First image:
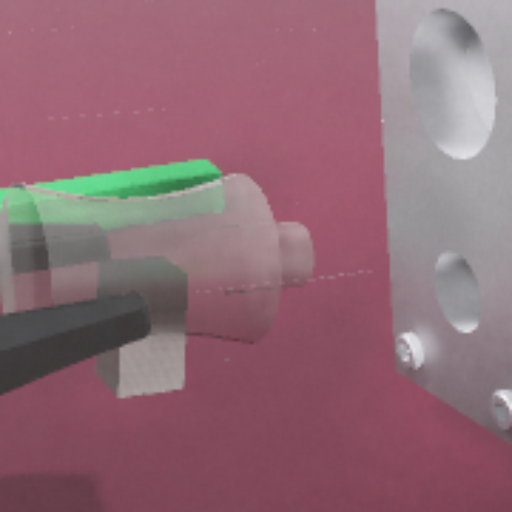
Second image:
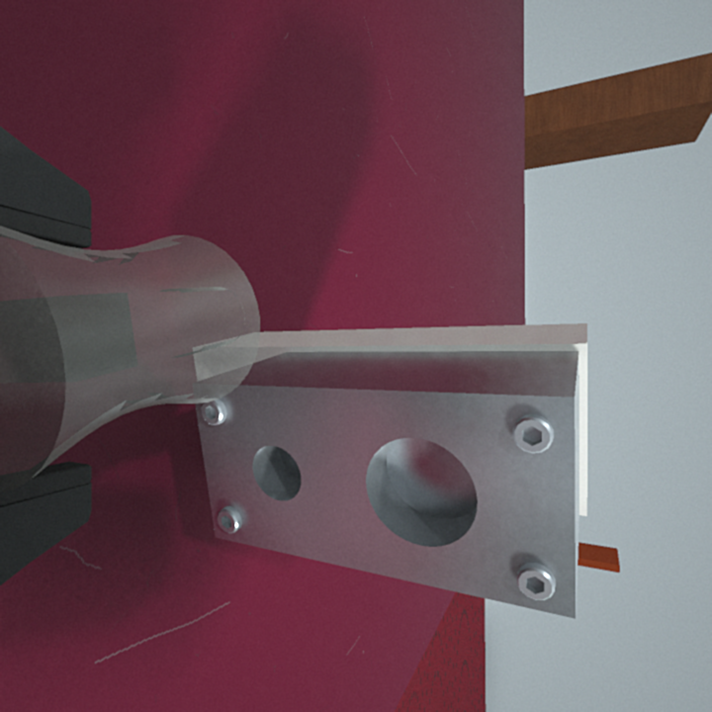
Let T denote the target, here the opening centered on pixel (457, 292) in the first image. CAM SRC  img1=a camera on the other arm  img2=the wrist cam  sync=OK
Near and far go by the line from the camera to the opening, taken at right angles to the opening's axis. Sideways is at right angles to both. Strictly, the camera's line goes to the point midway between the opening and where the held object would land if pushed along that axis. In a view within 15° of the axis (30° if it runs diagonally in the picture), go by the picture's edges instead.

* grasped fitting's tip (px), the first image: [299, 253]
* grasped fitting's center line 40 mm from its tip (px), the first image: [35, 276]
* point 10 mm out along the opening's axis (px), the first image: [396, 310]
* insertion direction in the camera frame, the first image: [0.81, -0.23, 0.55]
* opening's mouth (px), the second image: [276, 473]
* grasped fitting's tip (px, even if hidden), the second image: [220, 316]
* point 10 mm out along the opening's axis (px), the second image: [243, 497]
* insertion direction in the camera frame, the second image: [0.44, -0.20, 0.88]
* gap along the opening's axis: 7.4 mm
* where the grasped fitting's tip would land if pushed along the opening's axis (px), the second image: [247, 311]
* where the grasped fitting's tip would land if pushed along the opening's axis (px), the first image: [341, 243]

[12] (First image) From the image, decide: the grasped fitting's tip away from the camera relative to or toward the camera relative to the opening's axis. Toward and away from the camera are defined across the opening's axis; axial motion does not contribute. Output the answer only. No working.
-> away

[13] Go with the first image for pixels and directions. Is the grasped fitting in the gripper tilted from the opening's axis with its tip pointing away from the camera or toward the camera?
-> away

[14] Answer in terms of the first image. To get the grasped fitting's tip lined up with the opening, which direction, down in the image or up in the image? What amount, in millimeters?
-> down, 11.5 mm

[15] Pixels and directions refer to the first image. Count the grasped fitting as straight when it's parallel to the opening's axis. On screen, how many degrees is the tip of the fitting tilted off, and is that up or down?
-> 9°, down

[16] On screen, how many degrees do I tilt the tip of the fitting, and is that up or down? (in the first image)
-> 9°, up
